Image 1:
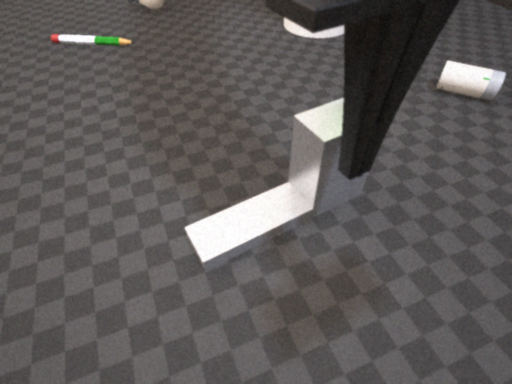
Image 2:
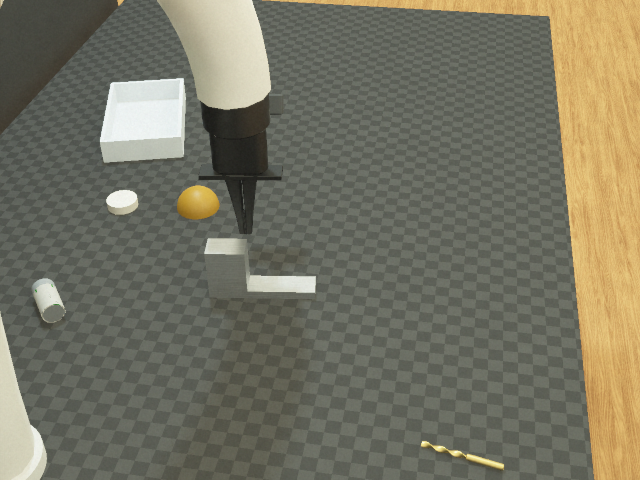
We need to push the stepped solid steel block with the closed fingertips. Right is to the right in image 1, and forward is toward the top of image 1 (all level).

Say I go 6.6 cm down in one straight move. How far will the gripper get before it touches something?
About 6.0 cm
